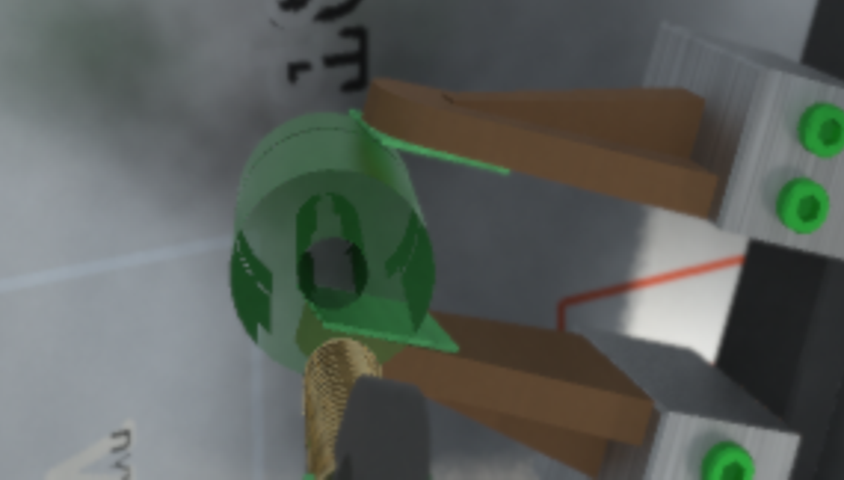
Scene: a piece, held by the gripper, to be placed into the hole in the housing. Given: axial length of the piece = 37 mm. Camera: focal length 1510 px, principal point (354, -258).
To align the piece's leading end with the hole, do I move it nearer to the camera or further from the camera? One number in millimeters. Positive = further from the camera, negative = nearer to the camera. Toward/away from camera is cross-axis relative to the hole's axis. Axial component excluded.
-2.5

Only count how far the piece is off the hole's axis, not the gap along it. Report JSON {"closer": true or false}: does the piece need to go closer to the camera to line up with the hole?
{"closer": true}
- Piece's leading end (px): (342, 375)
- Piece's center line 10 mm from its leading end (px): (348, 430)
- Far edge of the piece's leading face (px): (346, 414)
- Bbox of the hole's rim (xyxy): [297, 237, 368, 309]
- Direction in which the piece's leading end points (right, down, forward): [-0.05, 0.04, 1.00]
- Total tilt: 0°
